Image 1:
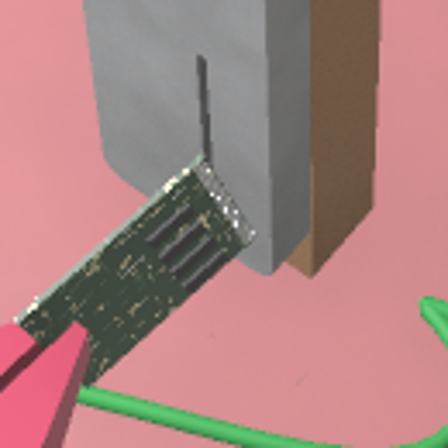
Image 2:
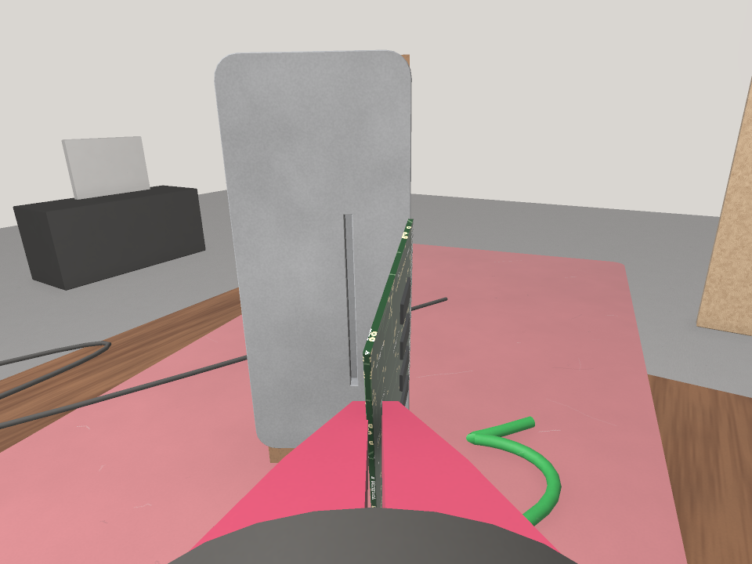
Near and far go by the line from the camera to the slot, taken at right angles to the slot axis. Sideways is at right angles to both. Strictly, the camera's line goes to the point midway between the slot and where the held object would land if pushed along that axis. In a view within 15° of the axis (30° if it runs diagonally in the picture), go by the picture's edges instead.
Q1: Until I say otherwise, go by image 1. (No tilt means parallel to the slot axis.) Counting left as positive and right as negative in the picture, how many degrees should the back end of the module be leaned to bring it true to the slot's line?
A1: -6°
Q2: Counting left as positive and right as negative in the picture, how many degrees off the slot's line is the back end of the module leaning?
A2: 6°
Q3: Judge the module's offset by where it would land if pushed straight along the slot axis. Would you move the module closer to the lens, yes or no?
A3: No
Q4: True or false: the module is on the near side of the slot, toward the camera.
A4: True
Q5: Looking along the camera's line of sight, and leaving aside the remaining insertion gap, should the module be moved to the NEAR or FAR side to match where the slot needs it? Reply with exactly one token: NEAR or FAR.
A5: FAR
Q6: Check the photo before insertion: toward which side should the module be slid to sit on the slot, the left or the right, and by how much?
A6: The left, 18 mm
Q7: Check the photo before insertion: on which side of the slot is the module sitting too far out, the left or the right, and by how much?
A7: The right, 18 mm
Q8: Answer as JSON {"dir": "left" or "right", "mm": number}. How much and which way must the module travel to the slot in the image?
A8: {"dir": "left", "mm": 18}
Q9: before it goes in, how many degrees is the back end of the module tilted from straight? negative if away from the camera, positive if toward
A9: -19°
